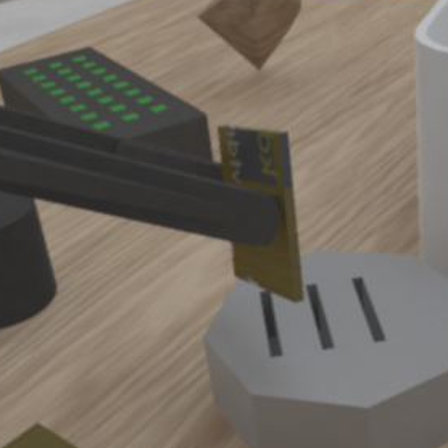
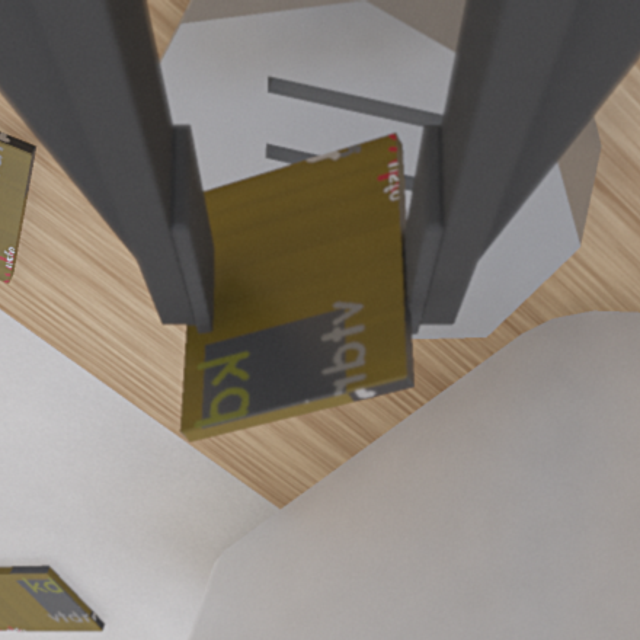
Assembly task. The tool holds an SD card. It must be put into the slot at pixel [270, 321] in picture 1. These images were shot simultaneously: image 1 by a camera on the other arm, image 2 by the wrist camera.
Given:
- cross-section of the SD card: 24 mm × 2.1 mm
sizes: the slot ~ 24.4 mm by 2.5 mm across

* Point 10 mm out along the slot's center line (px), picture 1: [265, 281]
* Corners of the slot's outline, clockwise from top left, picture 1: [259, 291], [270, 290], [283, 355], [270, 357]
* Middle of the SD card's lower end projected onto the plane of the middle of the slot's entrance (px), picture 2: [323, 96]
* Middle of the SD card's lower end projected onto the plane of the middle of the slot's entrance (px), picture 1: [273, 337]
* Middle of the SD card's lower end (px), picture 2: [296, 168]
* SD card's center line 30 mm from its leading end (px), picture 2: [295, 394]
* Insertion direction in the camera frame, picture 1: [0.11, 0.88, 0.46]
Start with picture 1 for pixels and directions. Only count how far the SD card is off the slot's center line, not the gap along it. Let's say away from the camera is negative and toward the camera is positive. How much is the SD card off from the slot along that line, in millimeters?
+6 mm
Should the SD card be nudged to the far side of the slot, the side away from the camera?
Yes
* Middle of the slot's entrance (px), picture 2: [371, 107]
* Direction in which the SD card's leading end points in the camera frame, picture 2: [-0.01, -0.83, 0.56]
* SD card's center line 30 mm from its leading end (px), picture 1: [251, 139]
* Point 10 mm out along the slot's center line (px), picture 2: [350, 167]
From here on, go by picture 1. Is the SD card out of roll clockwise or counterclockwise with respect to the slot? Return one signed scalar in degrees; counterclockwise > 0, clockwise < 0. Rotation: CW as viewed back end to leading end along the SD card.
+26
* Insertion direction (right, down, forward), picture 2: [0.24, -0.78, 0.57]
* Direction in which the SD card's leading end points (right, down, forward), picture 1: [0.10, 0.97, 0.22]
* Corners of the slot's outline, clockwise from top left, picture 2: [268, 75], [478, 122], [475, 138], [267, 92]
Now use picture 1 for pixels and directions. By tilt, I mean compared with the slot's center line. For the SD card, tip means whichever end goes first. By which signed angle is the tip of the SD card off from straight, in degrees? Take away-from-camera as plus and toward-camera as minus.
-15°
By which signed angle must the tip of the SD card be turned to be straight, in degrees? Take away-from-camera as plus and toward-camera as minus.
+15°
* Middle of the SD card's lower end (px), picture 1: [267, 288]
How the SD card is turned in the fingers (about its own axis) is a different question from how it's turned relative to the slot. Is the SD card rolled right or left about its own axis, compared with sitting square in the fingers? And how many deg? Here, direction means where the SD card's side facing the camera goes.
Right, 24°
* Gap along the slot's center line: 12 mm
